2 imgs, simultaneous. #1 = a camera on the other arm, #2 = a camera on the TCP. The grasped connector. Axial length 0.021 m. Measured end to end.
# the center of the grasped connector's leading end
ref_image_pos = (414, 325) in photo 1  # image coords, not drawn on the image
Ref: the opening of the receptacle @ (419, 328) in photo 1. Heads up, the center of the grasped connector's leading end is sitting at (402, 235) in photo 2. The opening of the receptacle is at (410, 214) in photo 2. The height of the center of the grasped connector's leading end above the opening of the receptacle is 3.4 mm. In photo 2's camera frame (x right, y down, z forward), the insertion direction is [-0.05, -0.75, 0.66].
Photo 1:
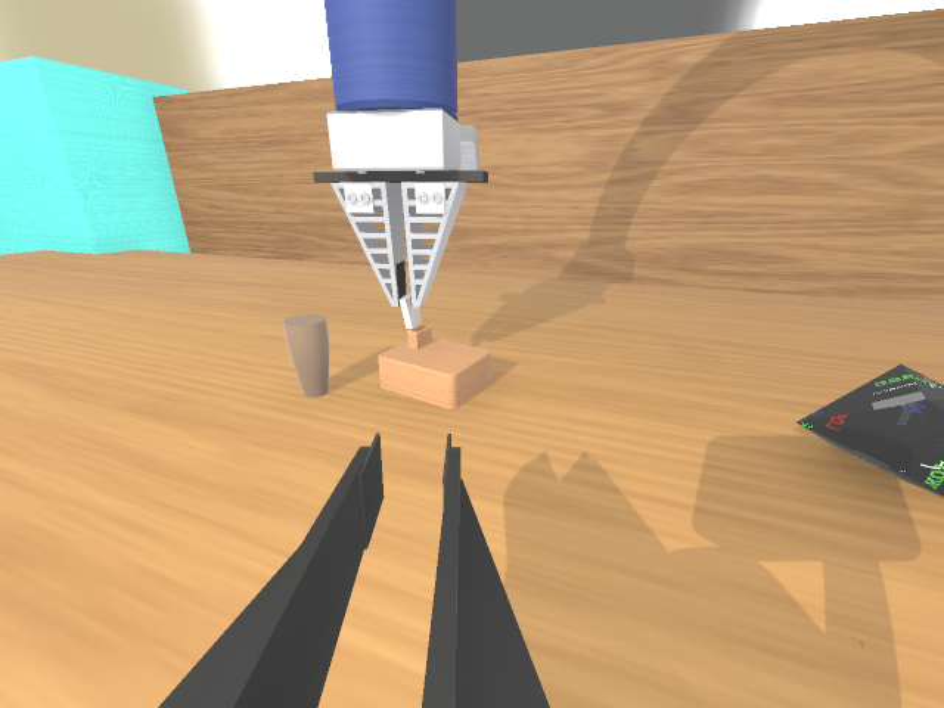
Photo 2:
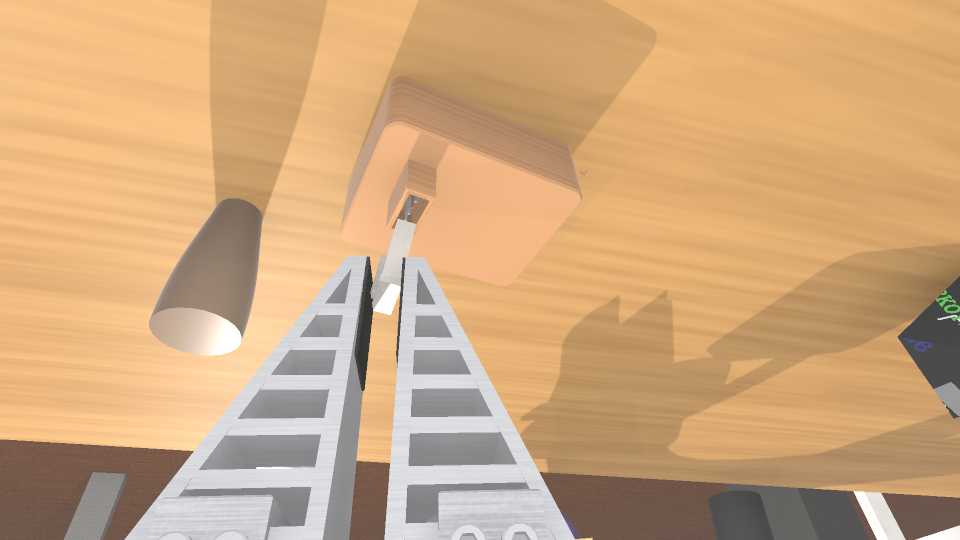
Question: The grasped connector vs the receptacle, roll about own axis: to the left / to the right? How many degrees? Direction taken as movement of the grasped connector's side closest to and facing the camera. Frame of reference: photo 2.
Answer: left, 9°
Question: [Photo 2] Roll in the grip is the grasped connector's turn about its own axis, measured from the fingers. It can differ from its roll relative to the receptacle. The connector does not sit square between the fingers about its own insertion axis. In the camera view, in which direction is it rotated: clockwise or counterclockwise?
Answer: Clockwise
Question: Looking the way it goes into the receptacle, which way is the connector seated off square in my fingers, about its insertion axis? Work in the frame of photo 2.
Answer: Clockwise
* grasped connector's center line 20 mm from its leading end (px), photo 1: (407, 297)
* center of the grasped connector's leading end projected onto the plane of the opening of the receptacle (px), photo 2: (402, 226)
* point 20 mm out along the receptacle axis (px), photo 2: (406, 270)
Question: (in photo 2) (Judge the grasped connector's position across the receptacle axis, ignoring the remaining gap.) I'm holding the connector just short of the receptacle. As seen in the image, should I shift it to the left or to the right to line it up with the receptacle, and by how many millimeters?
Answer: To the right, 2 mm
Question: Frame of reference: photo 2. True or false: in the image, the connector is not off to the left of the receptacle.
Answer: False
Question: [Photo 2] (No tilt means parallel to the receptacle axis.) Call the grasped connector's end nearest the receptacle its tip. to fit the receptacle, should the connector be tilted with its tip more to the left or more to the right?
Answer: left
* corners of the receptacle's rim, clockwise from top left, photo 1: (409, 330), (422, 325), (428, 326), (416, 331)
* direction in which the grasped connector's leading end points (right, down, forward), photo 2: [0.11, -0.79, 0.61]
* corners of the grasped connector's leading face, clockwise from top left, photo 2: (398, 217), (416, 223), (406, 251), (389, 246)
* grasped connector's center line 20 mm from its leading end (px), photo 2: (386, 295)
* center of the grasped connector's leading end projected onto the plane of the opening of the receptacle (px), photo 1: (414, 330)
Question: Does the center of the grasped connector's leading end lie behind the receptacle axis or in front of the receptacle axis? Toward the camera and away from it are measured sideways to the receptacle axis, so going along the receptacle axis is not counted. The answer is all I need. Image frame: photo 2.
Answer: behind
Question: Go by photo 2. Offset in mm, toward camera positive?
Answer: -5 mm
